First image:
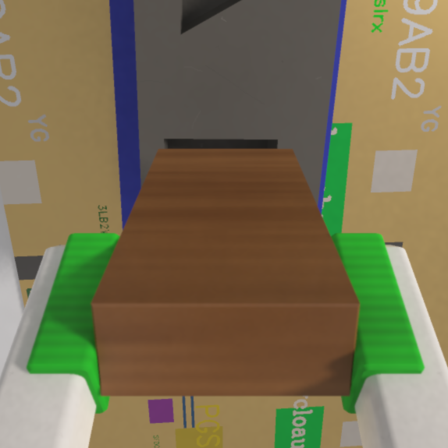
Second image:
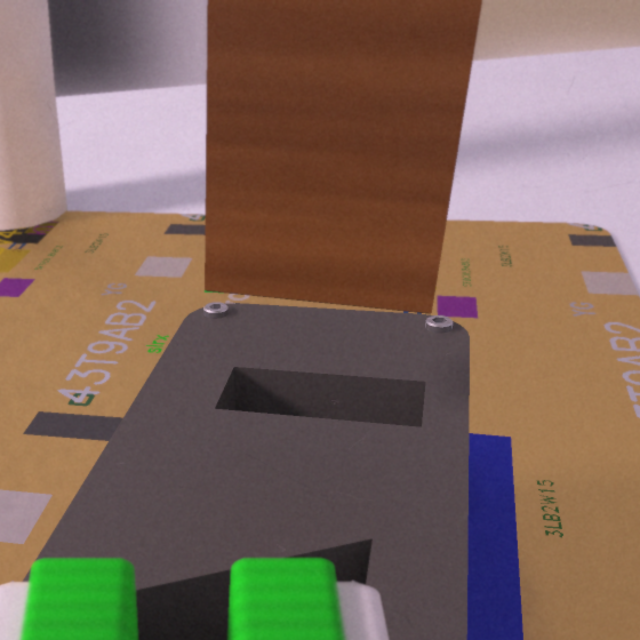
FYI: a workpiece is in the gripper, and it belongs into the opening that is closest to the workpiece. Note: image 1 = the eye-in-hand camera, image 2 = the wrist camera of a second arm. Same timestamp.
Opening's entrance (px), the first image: (220,162)
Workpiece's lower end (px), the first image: (225,175)
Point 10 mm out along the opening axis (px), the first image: (222,177)
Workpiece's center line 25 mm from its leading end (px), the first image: (225,222)
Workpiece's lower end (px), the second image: (320,281)
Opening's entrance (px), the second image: (321,394)
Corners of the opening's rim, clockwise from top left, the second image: (233,366), (425,381), (421,427), (214,408)
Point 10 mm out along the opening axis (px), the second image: (323,339)
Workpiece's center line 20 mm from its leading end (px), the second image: (332,145)
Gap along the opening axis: 22.2 mm
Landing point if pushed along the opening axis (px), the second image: (317,413)
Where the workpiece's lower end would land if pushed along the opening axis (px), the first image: (220,143)
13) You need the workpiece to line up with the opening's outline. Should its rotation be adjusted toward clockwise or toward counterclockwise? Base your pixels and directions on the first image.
It should be adjusted toward clockwise.
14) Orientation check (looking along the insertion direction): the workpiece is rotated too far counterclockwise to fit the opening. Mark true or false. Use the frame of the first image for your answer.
True
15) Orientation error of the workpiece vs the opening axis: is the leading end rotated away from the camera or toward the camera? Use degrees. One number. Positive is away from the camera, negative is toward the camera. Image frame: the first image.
3.5
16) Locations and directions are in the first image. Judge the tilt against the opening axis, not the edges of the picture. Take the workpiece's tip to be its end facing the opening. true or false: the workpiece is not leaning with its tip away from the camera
false
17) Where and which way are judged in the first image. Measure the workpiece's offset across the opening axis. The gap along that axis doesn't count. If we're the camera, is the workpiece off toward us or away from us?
toward us
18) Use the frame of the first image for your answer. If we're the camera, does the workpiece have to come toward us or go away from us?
away from us
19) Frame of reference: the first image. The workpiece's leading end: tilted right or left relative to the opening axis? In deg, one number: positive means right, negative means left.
3.1
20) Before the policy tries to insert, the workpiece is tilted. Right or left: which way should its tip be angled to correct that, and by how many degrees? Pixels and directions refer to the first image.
Left, 3.1 degrees
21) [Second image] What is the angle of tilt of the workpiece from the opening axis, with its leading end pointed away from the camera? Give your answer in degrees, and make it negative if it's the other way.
3.4
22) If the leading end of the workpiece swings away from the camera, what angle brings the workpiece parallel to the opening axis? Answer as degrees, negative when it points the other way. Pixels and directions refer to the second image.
-3.4
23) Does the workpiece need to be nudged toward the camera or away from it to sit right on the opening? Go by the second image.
Away from it
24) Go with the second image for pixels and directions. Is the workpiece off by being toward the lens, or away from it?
Toward the lens, 5.8 mm.
